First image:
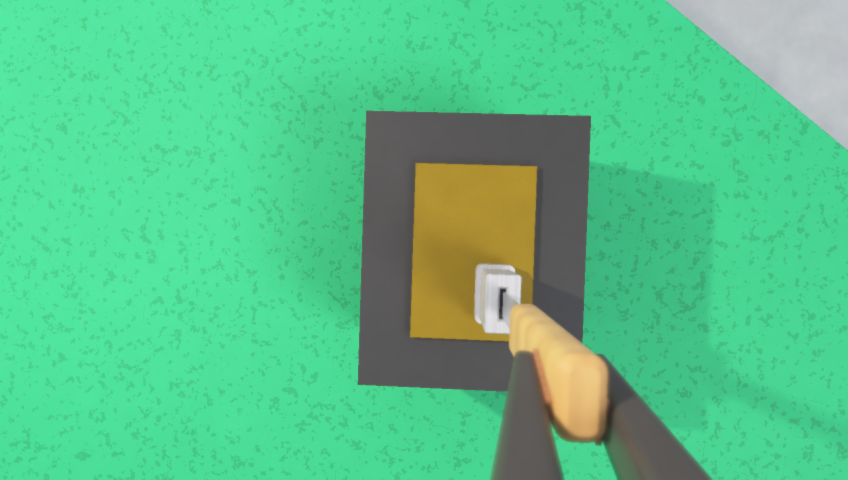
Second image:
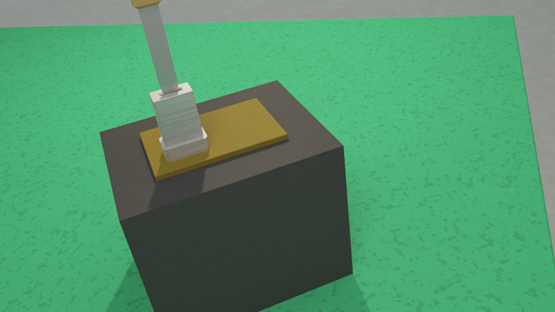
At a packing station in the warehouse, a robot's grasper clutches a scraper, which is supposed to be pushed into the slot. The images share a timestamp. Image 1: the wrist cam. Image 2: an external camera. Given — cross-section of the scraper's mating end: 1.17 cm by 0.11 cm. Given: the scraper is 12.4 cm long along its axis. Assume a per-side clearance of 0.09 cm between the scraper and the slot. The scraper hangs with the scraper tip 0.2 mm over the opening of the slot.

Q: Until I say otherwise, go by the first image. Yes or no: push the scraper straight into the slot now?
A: Yes. It's lined up and straight, so slide it straight in.

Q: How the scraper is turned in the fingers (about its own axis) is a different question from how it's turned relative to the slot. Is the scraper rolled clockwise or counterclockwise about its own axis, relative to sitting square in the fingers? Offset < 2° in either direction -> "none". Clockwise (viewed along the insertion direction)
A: none

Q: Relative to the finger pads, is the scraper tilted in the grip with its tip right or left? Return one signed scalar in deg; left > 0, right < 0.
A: 0
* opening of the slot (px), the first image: (503, 304)
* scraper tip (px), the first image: (503, 304)
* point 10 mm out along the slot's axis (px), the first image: (505, 307)
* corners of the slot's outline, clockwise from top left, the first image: (500, 288), (506, 288), (505, 320), (499, 319)
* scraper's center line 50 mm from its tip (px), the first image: (521, 325)
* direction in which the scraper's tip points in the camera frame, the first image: [0.04, -0.02, 1.00]
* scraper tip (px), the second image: (170, 91)
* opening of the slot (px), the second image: (170, 91)
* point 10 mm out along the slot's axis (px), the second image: (166, 77)
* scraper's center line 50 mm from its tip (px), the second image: (150, 14)
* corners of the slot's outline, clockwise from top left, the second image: (159, 93), (180, 87), (181, 89), (160, 95)
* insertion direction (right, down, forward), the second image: [0.13, 0.83, 0.55]
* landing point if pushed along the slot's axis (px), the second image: (170, 91)
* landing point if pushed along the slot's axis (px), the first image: (503, 304)
